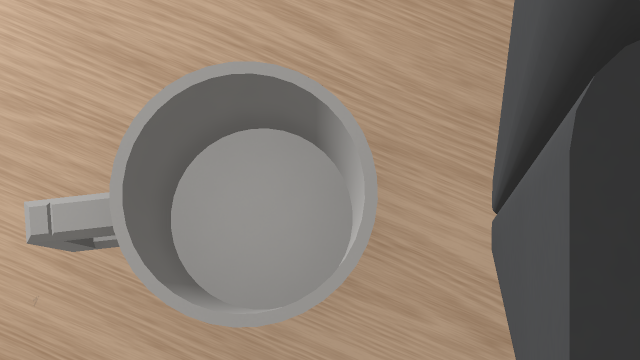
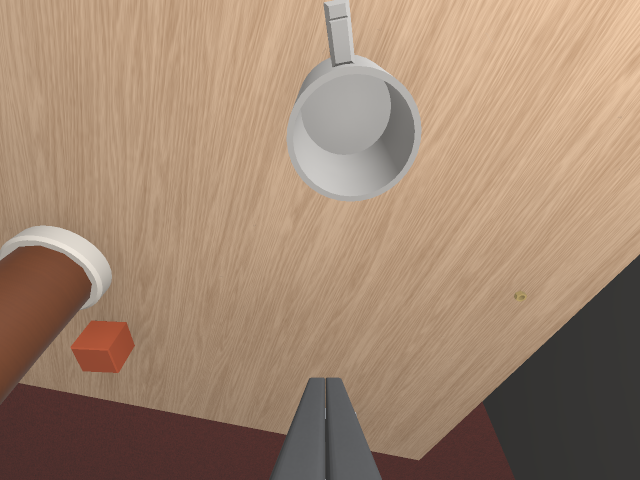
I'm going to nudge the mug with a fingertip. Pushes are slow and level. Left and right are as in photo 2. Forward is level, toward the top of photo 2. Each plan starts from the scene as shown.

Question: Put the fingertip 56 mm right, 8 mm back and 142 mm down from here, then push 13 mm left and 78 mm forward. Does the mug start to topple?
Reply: No

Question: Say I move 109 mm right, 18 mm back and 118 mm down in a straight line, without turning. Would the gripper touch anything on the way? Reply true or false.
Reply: false

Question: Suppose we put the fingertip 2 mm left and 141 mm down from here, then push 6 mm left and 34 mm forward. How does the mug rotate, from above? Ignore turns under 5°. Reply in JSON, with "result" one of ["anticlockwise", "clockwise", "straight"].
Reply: {"result": "clockwise"}
